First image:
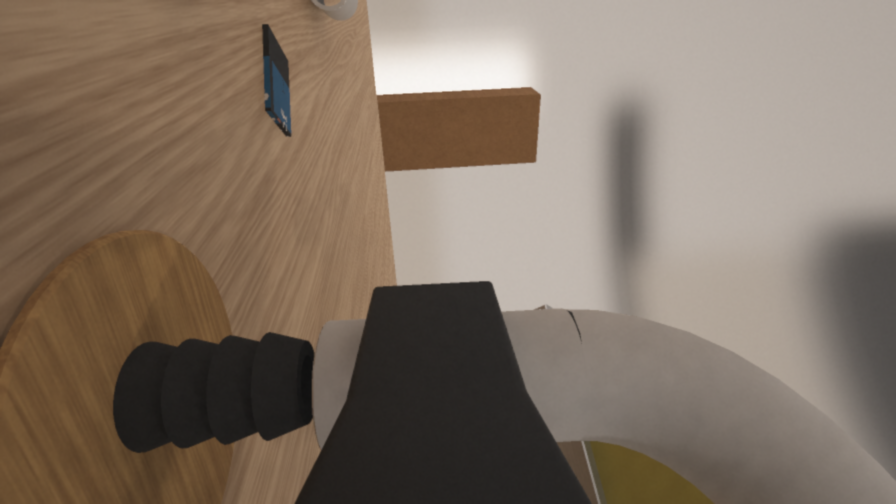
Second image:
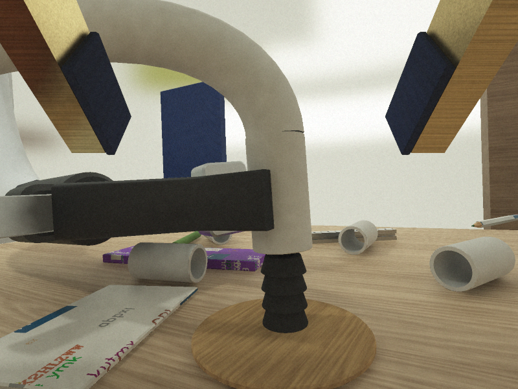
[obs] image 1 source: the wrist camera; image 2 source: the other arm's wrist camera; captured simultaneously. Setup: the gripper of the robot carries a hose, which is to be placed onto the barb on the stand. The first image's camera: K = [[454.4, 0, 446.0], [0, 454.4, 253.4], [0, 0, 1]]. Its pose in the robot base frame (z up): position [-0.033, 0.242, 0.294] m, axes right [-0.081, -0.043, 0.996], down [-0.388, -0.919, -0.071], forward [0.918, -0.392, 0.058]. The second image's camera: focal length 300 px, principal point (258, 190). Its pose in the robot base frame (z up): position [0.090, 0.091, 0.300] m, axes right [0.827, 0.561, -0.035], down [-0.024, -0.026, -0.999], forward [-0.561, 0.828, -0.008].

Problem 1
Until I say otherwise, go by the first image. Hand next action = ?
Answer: Shift the hose 1 mm up in the image and 2 mm towards the camera. Then slide it straight on.

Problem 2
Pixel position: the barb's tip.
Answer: (308, 381)

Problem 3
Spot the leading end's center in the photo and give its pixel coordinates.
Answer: (329, 385)

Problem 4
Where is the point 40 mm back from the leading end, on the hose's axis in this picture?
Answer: (555, 372)

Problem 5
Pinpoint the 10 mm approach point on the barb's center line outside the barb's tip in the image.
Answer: (367, 376)

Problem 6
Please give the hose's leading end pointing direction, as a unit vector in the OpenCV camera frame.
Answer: [-1.00, 0.05, -0.03]

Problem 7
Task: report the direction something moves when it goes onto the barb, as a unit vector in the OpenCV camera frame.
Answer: [-1.00, 0.07, -0.06]

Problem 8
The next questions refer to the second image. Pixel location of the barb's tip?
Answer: (282, 254)

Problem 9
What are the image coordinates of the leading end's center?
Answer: (282, 248)

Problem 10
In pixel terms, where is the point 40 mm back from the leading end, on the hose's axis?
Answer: (275, 142)

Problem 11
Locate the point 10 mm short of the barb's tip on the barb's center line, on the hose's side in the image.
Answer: (282, 228)

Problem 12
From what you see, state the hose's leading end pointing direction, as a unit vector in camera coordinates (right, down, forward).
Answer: [0.07, 1.00, -0.01]

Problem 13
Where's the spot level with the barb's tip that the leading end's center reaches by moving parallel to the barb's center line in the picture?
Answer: (282, 256)

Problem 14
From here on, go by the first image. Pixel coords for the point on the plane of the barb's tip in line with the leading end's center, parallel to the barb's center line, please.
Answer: (311, 387)
